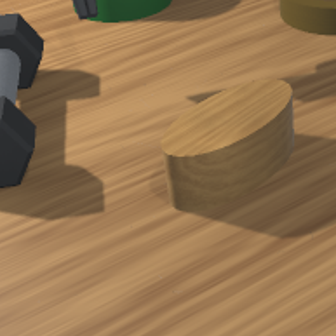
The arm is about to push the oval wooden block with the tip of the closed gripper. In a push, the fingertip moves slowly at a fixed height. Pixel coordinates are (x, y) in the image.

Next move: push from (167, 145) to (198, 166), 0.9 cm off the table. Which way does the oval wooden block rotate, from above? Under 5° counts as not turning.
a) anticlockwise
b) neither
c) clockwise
a
